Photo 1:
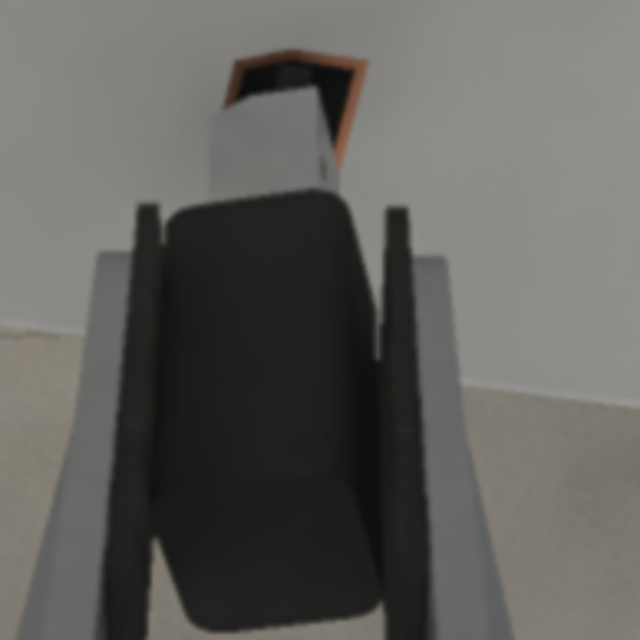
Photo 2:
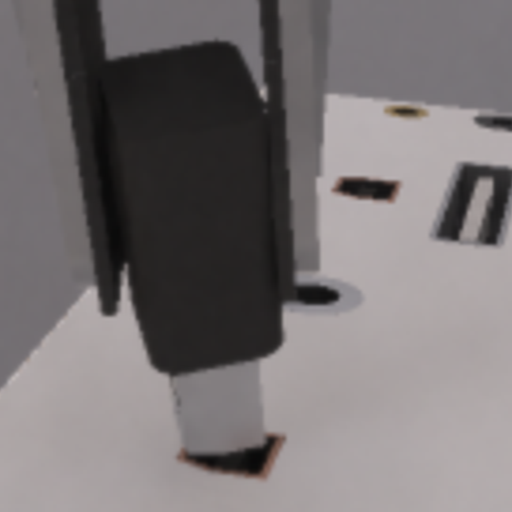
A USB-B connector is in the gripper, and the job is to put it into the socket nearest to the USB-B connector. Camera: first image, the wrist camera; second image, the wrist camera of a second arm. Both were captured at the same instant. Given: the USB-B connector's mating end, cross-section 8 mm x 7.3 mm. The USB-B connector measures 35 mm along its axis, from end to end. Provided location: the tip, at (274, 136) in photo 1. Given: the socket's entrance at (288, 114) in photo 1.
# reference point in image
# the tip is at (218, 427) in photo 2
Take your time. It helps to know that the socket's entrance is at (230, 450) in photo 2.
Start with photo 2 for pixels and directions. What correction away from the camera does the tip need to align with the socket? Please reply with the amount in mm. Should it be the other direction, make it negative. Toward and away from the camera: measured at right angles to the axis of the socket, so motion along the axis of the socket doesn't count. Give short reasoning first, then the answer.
Photo 2: tip at (218, 427), socket at (230, 450)
Photo 1: tip at (274, 136), socket at (288, 114)
Let g be the gap along the axis, d the offset away from photo 2's camera, and s the offset to the right in photo 2
s ≈ -1.2 mm
In photo 2 it looks 2.1 mm out along the axis: 0.89 g + 0.45 d = 2.1
In photo 1 it looks 1.2 mm out along the axis: 0.47 g - 0.85 d + 0.21 s = 1.2
Solving: g = 2.5 mm, d = -0.3 mm
Answer: 0.3
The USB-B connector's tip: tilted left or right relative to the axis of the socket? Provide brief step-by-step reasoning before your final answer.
Tip at (218, 427)
30 mm back along its center line: (185, 143)
If it were straight, that would be at (232, 103)
The difference has a component of 43.4 px left
At about 12.22 px/mm, that's 43.4 / 12.22 = 3.6 mm
Its rear end leans asin(3.6 / 30) = 7° that way, so its tip points right
Answer: Right
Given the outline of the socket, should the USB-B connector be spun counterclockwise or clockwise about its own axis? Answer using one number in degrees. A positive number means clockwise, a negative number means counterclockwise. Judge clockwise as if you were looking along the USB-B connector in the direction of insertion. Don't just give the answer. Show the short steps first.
Across its tip, its midline runs from (180, 435) to (256, 419)
Matched to the socket, that would run from (180, 424) to (256, 430)
So it's rolled about 25° counterclockwise
Answer: 25
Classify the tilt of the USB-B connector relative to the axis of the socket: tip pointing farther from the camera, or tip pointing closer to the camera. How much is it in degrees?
Farther, 15°
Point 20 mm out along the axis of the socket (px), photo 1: (328, 265)
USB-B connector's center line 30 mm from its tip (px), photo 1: (268, 490)
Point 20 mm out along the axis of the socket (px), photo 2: (240, 247)
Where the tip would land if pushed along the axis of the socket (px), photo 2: (217, 451)
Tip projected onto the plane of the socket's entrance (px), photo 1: (269, 118)
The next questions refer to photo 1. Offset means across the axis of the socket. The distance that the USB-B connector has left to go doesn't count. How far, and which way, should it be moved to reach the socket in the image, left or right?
1.3 mm right
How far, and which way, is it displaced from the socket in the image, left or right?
1.3 mm left
